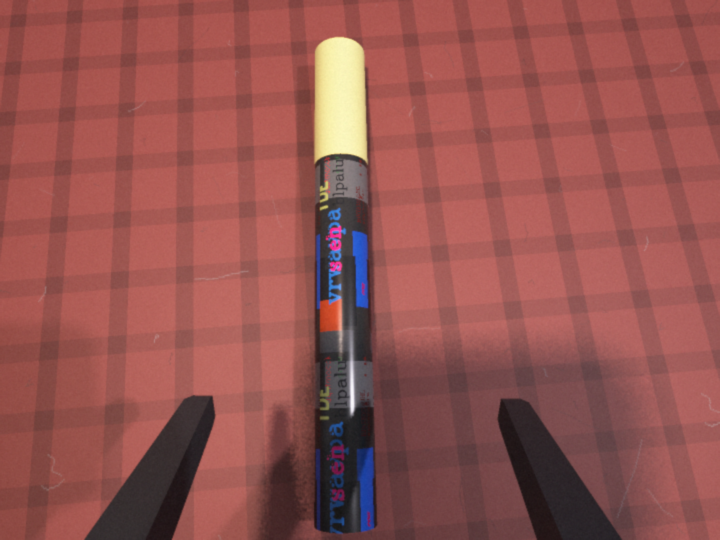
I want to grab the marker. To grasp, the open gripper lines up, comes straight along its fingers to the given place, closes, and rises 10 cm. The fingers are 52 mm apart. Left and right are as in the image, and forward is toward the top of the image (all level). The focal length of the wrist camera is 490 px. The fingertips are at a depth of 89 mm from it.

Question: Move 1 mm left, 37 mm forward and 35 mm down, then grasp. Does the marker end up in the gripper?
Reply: No
